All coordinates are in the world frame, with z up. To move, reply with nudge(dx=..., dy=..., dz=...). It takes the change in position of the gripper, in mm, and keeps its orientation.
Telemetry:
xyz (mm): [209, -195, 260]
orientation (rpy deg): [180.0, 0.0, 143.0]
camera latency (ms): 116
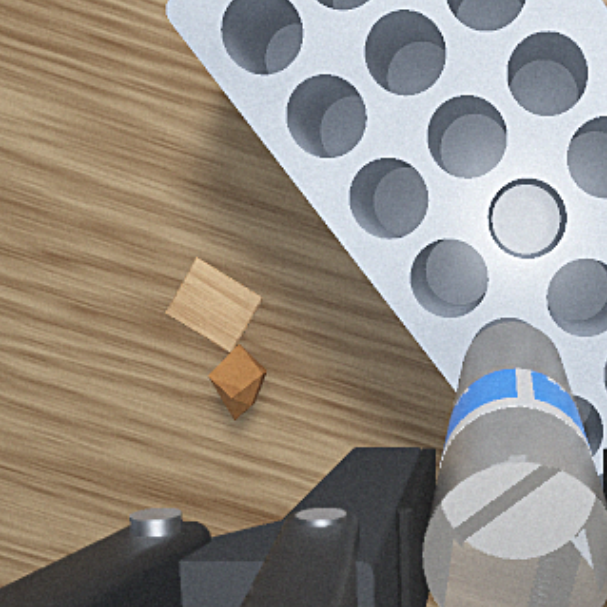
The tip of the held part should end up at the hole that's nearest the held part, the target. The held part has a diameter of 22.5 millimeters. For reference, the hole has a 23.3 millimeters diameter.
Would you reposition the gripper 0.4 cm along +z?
nudge(dx=0, dy=0, dz=4)
